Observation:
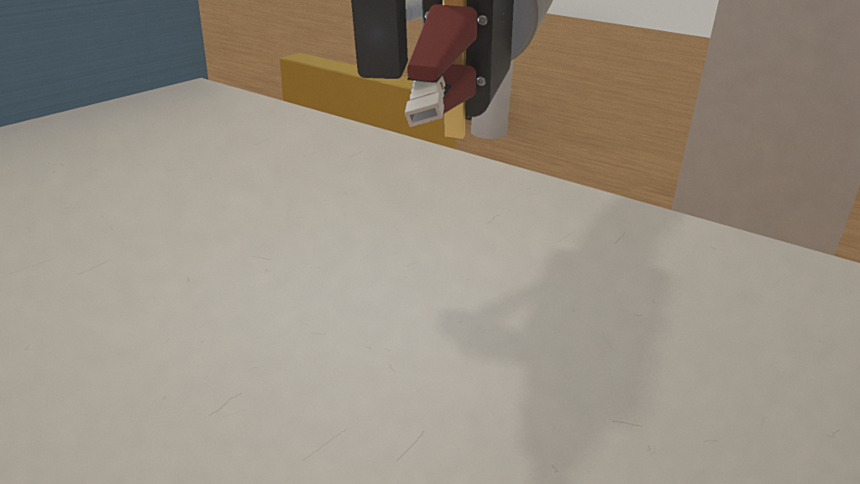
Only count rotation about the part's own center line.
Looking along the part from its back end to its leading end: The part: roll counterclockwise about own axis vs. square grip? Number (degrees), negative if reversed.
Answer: -17.7
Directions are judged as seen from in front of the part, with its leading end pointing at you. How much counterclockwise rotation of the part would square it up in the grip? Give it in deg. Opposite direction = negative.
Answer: -17.7
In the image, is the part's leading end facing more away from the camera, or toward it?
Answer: Toward
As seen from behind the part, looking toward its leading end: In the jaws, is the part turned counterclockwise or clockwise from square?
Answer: Clockwise
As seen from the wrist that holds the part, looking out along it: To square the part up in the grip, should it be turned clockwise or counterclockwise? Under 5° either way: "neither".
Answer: Counterclockwise
